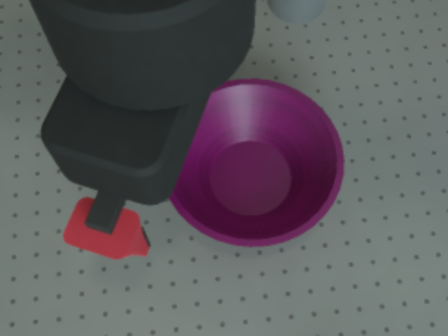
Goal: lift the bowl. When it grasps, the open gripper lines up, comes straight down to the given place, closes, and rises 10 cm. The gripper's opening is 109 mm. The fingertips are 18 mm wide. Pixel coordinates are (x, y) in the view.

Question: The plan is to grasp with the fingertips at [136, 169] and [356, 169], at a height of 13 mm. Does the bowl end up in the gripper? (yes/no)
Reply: yes
